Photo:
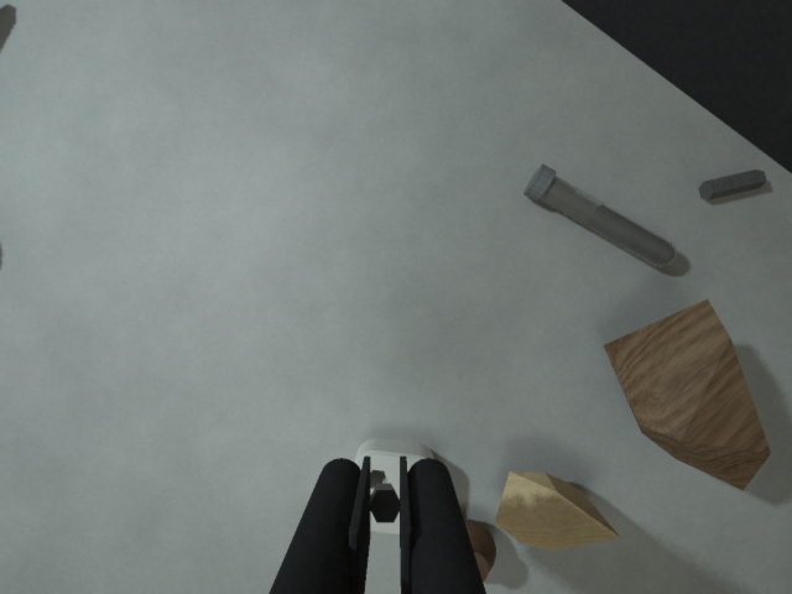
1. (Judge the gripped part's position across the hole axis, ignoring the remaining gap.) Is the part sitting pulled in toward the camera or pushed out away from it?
Pulled in toward the camera, 14 mm.

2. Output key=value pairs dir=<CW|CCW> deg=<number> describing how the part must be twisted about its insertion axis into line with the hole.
dir=CW deg=6.8

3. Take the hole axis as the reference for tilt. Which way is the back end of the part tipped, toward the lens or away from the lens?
Toward the lens

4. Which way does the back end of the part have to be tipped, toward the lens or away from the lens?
Away from the lens

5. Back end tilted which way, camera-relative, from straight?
Toward the camera.

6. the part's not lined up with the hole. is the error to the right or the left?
to the right

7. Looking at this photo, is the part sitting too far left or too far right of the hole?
It's sitting too far right.

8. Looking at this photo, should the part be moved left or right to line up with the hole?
It should be moved left.
